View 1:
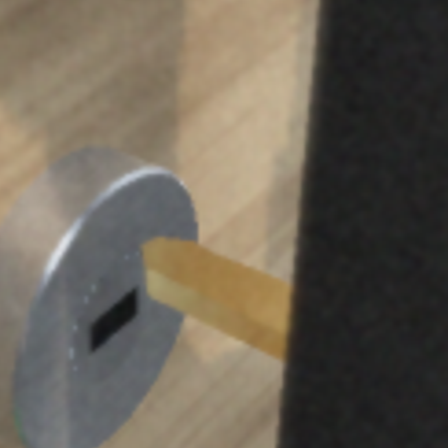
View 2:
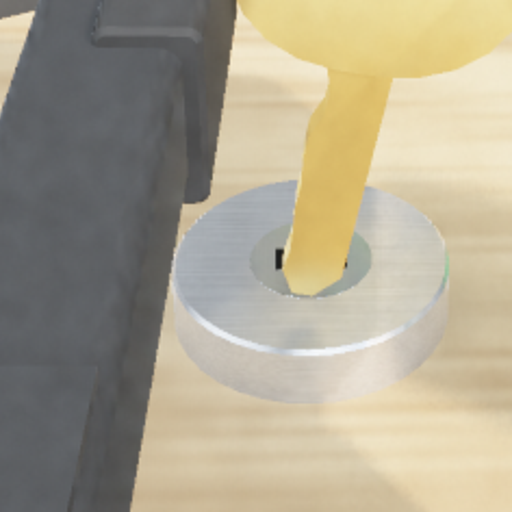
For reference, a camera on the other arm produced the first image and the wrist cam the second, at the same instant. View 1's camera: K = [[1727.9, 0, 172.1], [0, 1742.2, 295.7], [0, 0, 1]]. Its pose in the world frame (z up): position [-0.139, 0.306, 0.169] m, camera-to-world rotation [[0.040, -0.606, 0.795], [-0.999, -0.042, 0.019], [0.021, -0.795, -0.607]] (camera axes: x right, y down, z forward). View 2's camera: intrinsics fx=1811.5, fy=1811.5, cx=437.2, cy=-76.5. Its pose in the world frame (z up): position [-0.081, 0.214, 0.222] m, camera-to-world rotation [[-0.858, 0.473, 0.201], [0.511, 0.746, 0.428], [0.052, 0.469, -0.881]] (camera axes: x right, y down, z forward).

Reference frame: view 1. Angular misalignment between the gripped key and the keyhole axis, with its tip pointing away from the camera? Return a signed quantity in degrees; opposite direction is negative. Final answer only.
13
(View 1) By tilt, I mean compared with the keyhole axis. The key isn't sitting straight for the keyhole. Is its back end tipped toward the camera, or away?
Toward
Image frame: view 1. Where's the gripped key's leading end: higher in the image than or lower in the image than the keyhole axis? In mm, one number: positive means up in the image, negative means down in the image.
6.6
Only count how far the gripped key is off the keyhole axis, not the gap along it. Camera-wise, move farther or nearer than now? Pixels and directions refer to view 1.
Farther
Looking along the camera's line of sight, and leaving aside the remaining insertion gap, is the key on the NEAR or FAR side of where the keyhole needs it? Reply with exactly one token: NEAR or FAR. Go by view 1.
NEAR
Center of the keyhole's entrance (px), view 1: (113, 319)
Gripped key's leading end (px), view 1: (150, 255)
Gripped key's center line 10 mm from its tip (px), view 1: (233, 293)
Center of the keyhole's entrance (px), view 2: (311, 258)
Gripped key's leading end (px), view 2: (303, 284)
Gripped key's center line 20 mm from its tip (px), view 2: (339, 134)
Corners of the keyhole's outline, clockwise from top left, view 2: (275, 248), (346, 247), (346, 268), (275, 269)
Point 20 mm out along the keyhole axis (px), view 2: (308, 97)
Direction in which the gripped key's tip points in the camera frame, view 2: [-0.21, 0.80, 0.56]
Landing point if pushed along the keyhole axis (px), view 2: (303, 311)
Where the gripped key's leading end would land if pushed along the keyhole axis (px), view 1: (118, 241)
